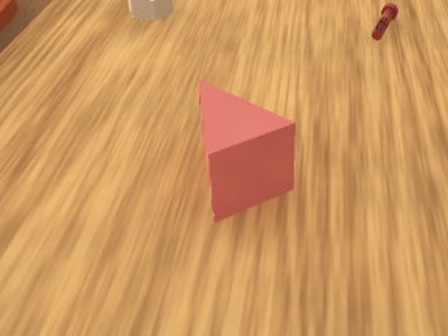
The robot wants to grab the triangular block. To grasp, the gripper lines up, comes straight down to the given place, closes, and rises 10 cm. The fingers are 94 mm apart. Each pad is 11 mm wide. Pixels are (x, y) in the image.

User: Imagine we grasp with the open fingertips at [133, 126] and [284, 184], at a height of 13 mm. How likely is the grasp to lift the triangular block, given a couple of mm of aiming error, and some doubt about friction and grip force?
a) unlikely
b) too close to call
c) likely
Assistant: b
